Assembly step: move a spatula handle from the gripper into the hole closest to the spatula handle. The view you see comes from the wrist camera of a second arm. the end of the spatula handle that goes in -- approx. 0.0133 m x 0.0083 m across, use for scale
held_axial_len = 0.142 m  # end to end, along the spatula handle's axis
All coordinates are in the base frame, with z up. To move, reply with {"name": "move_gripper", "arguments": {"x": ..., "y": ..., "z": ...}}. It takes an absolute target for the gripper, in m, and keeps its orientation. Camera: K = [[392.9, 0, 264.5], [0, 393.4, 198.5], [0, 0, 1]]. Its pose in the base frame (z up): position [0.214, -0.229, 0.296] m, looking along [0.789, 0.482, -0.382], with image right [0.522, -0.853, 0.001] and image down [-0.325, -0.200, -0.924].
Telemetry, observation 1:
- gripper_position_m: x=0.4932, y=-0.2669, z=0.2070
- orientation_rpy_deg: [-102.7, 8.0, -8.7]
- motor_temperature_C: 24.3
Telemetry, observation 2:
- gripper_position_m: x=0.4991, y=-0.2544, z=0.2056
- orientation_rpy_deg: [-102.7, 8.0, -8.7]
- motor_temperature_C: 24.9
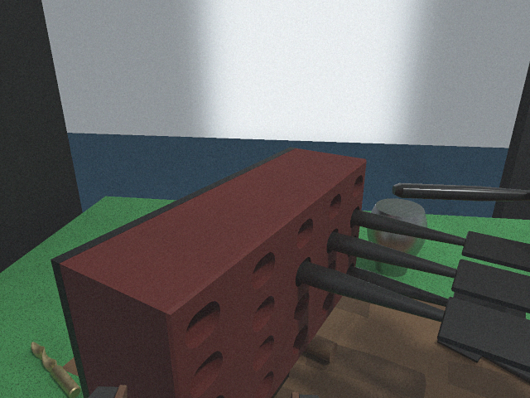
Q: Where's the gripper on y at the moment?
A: -0.2544
